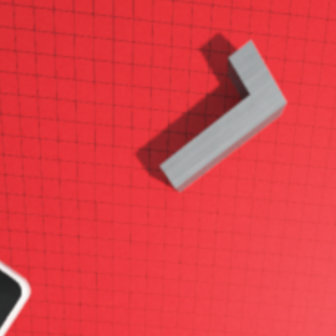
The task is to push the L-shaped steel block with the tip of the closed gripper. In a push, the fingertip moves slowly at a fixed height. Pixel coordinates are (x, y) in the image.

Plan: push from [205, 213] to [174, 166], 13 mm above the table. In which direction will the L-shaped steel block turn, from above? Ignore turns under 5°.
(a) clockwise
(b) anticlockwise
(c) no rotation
a

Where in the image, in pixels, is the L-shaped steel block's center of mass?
[228, 126]
